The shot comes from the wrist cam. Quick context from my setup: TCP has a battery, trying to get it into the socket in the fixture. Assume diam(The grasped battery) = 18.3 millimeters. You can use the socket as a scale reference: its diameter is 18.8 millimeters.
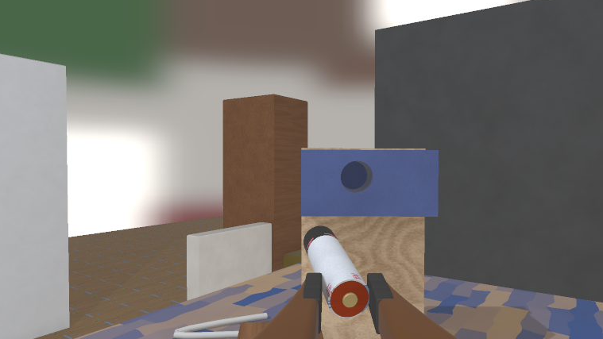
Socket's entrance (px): (357,177)
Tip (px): (319,240)
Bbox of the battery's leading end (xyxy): [303, 225, 334, 255]
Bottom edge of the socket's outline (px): (357,193)
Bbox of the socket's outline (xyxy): [340, 161, 373, 193]
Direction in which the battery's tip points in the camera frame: [-0.21, -0.22, 0.95]

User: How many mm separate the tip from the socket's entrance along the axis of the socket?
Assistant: Unclear from nearly end-on: roughly 0 to 13 mm. A look from the side would settle it.
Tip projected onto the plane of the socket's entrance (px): (319,239)
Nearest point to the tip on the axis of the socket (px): (357,177)

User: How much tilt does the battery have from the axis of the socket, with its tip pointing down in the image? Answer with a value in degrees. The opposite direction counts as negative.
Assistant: -11

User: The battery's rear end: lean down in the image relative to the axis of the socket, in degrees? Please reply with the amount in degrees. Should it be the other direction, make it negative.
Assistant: 11

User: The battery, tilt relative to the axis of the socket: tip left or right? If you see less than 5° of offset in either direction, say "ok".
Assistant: Left

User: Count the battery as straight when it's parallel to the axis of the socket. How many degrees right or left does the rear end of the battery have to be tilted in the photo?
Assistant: 12° left.

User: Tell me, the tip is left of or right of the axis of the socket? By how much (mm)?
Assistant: Left, 21.7 mm

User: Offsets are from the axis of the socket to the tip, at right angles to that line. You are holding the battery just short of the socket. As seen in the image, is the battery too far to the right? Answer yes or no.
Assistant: No

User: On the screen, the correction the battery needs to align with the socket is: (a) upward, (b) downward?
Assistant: (a) upward

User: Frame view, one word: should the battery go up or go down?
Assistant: up
